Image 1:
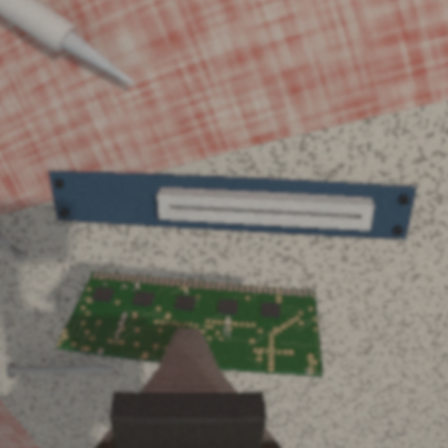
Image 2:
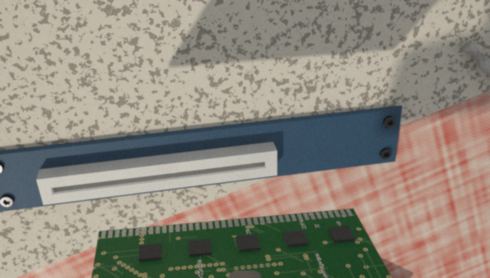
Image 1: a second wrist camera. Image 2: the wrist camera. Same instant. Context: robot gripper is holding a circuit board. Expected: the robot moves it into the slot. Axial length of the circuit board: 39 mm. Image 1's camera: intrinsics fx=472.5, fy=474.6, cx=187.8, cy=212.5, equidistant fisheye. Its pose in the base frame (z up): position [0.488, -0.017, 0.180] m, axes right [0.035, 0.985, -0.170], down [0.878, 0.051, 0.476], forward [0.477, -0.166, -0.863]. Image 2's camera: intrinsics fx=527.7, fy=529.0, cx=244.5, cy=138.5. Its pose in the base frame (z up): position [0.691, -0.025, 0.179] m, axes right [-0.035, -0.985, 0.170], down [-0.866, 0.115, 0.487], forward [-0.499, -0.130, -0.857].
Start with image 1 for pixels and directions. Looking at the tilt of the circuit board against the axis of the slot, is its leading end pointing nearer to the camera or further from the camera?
Nearer
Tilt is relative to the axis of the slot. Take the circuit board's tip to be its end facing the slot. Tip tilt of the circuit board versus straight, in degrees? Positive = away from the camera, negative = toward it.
-2°
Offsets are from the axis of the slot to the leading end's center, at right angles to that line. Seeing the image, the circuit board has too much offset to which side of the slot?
The left
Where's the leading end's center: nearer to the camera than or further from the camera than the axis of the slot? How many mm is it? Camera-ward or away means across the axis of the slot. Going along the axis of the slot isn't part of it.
9.4 mm further
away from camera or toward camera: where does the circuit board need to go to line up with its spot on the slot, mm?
toward camera, 9.4 mm
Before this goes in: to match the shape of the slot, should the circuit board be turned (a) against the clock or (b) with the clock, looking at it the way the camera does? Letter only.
a
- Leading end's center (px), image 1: (201, 282)
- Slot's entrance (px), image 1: (265, 212)
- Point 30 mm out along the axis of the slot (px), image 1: (262, 252)
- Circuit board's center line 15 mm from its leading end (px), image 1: (196, 311)
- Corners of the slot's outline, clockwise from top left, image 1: (172, 205), (358, 215), (357, 219), (172, 210)
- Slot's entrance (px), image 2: (161, 177)
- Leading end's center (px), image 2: (229, 221)
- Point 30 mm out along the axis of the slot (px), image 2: (165, 227)
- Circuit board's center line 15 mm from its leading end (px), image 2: (236, 252)
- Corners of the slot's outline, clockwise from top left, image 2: (56, 188), (262, 162), (262, 167), (57, 192)
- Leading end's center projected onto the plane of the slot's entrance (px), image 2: (214, 154)
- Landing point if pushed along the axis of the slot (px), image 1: (215, 225)
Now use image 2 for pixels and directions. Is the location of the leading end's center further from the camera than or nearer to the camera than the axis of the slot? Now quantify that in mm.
6.5 mm nearer
